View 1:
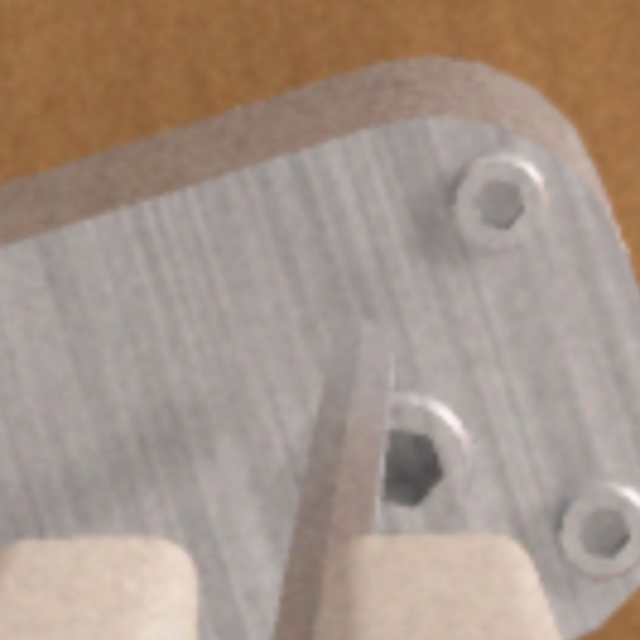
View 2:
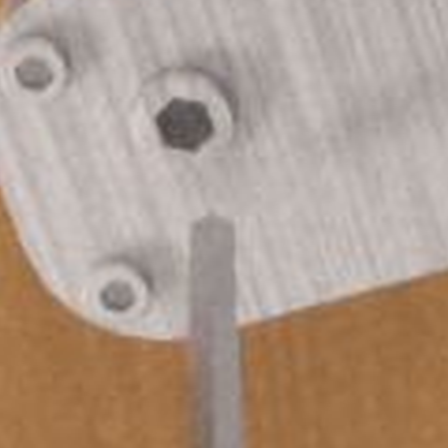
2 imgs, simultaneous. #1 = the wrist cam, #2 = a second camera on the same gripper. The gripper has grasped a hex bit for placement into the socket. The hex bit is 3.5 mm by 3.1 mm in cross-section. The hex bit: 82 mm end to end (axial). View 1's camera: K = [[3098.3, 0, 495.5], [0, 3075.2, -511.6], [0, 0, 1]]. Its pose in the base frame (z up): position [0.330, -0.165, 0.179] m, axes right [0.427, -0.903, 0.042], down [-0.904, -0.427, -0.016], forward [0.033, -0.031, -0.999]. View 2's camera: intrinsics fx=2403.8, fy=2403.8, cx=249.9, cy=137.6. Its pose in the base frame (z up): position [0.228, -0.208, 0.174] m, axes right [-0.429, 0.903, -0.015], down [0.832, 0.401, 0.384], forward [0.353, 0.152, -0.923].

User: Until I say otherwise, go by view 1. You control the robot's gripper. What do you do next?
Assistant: Twist the hex bit 17.7 degrees counterclockwise, as seen from its back end. Move the hex bit 1.8 mm right and 6.8 mm away from the camera. Then slide it straight in.
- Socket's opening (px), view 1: (402, 468)
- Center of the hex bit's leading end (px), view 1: (364, 352)
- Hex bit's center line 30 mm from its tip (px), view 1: (337, 525)
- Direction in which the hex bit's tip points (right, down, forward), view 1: [-0.01, 0.05, 1.00]
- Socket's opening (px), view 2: (184, 125)
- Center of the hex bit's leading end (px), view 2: (212, 234)
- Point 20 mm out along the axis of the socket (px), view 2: (171, 248)
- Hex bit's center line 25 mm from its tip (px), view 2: (214, 423)
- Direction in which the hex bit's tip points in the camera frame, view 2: [-0.02, -0.41, 0.91]
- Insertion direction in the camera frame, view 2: [0.02, -0.38, 0.92]
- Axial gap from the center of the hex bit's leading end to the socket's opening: 3.2 mm
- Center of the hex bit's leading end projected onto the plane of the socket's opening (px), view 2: (213, 215)
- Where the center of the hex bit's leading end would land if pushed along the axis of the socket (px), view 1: (364, 335)
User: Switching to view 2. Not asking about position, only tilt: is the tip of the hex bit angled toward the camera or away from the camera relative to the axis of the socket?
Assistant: Toward
